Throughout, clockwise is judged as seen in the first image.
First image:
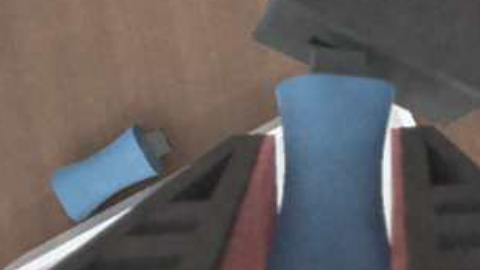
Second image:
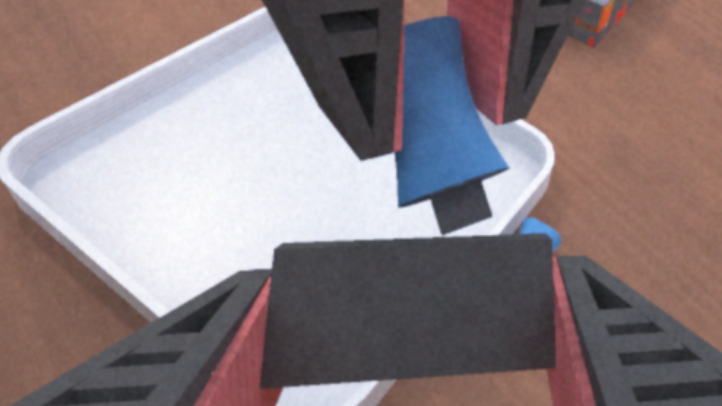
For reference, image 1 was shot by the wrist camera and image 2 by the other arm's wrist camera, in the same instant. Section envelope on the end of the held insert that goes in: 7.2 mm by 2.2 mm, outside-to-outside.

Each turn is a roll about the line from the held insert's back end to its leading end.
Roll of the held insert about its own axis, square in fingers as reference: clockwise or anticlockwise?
clockwise
